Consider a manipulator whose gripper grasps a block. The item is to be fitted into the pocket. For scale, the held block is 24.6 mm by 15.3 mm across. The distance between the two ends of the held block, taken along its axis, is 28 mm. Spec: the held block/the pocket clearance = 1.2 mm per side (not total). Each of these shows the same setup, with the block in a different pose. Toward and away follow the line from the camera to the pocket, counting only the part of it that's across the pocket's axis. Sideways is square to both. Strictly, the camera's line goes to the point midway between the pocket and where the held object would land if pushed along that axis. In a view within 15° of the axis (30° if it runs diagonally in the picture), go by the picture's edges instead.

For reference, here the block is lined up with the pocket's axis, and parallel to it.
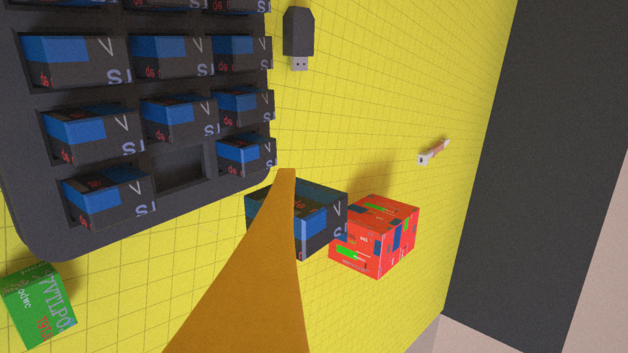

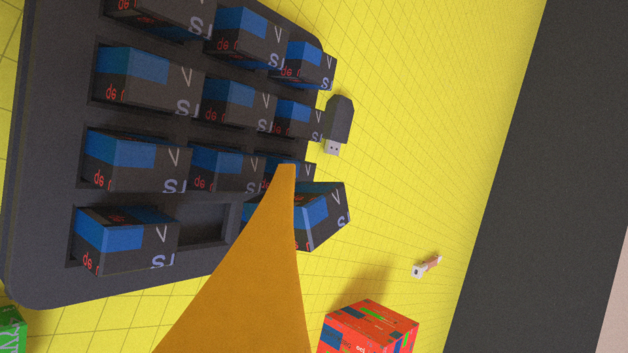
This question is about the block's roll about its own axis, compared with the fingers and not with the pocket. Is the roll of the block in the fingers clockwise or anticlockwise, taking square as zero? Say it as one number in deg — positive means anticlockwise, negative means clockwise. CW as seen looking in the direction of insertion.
0
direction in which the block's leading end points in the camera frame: [-0.80, 0.00, 0.60]
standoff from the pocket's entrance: 0.0298 m

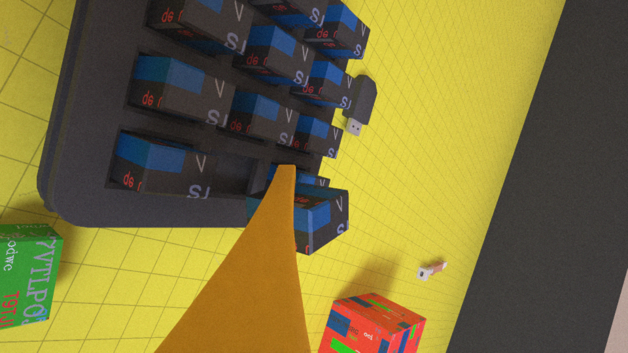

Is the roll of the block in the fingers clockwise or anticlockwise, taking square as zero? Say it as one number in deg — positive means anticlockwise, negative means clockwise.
-6

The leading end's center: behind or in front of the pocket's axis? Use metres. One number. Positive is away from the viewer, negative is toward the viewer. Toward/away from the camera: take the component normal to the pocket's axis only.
-0.0010
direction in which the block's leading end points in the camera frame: [-0.82, -0.12, 0.56]
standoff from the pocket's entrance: 0.0262 m

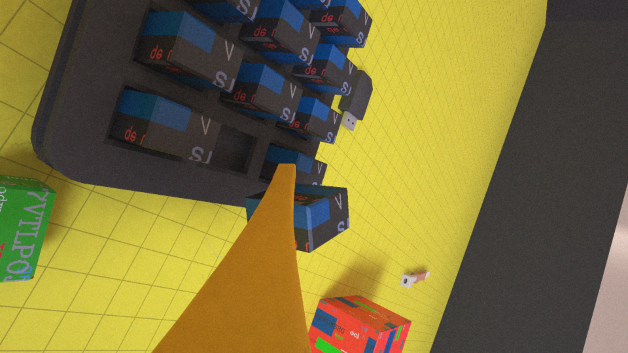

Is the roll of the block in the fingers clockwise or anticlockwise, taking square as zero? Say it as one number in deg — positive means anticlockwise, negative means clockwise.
-6
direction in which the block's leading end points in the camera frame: [-0.82, -0.06, 0.57]
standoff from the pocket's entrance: 0.0272 m

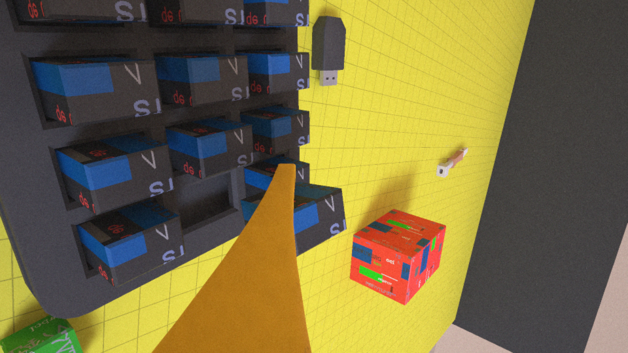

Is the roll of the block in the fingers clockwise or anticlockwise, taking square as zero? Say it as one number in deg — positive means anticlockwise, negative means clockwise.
+1

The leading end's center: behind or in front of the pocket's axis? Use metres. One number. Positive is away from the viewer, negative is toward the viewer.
+0.0026
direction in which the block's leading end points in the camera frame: [-0.69, -0.09, 0.72]
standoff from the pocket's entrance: 0.0307 m

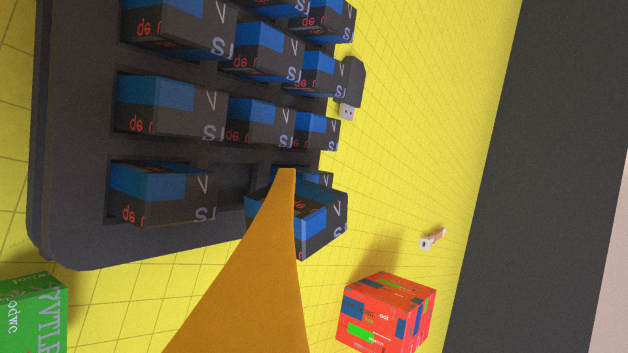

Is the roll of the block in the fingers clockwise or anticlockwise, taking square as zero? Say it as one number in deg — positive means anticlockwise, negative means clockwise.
0

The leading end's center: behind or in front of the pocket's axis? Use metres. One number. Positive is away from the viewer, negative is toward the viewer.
+0.0018
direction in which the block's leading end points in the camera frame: [-0.77, -0.23, 0.59]
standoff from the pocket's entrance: 0.0177 m

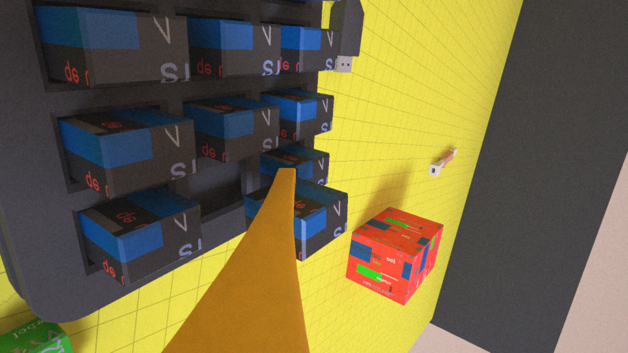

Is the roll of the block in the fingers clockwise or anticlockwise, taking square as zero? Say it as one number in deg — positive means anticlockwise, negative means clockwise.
0

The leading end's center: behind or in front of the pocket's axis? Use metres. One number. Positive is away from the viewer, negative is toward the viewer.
+0.0092
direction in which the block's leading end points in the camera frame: [-0.77, -0.23, 0.59]
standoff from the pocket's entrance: 0.0153 m

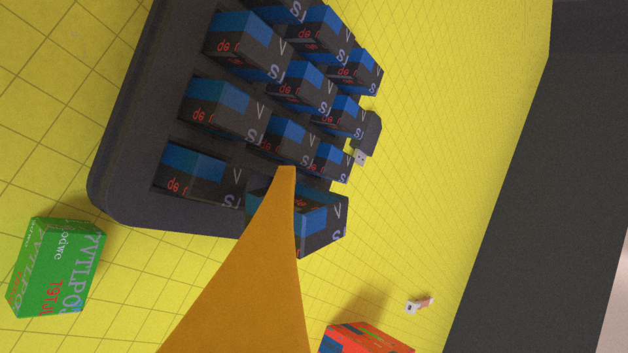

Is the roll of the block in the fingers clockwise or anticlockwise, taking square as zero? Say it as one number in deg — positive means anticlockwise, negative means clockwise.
-7

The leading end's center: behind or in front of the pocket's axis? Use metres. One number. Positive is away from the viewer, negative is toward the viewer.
-0.0173
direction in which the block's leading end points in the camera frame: [-0.77, -0.23, 0.60]
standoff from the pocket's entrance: 0.0257 m
